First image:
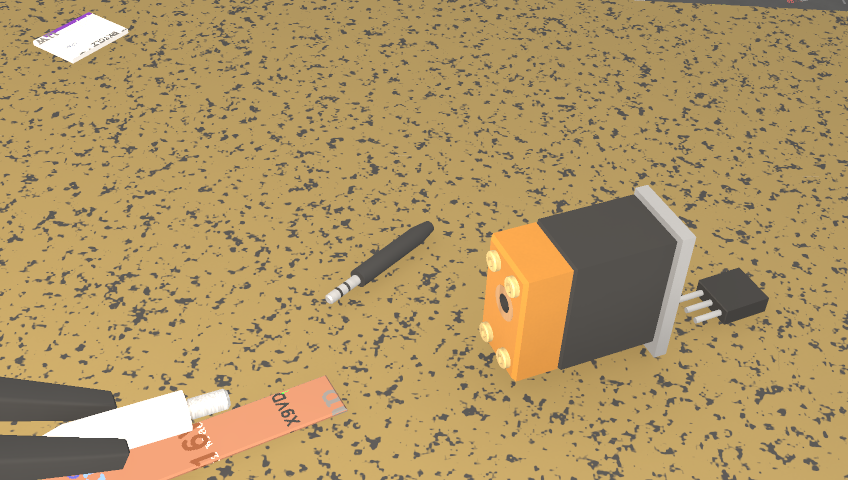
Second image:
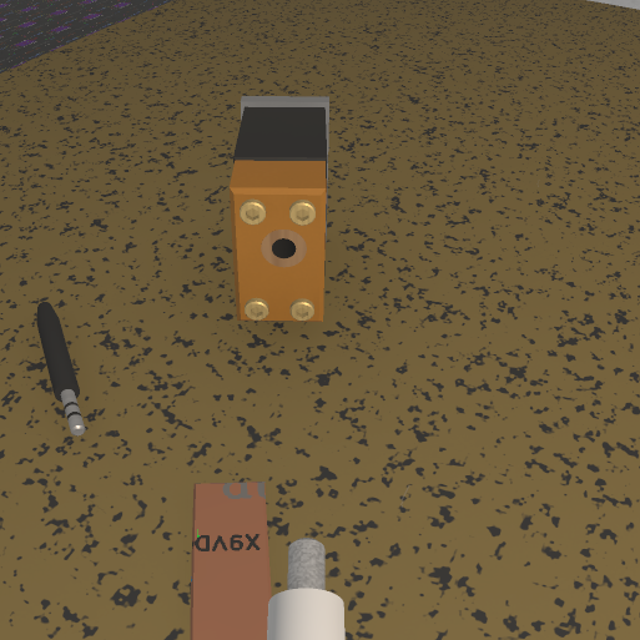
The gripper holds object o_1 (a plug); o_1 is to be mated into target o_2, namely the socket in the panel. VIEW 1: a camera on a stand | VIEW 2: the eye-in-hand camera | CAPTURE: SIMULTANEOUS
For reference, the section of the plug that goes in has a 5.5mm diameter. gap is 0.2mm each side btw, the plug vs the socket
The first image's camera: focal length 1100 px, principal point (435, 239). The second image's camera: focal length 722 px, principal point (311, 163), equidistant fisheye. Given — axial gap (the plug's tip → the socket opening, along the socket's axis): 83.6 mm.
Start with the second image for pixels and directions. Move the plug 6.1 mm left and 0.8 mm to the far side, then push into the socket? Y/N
Yes. It's already straight, so go ahead.
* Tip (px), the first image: (228, 397)
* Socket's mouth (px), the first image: (504, 303)
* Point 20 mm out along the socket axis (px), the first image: (441, 320)
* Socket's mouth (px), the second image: (283, 248)
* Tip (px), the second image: (306, 544)
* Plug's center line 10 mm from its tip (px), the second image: (306, 599)
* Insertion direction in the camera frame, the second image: [0.00, -0.45, 0.89]
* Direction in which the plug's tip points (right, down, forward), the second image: [0.00, -0.46, 0.89]
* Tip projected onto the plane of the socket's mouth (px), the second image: (309, 246)
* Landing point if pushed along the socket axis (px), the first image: (514, 315)
